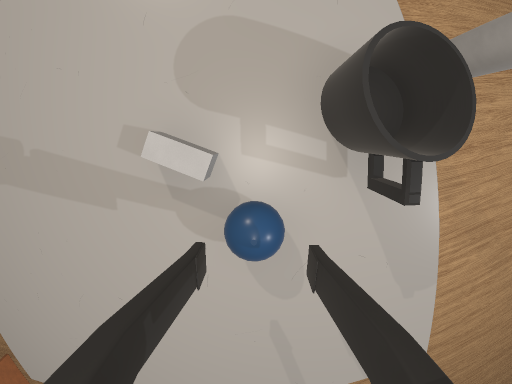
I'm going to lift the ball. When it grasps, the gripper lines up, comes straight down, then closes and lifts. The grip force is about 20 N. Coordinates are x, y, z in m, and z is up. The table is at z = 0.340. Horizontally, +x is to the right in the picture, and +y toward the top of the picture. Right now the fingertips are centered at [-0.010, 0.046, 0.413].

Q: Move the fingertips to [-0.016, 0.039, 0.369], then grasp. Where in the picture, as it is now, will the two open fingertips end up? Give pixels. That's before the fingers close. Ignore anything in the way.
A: [210, 241] and [290, 243]

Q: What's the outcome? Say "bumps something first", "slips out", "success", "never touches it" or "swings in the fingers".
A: success
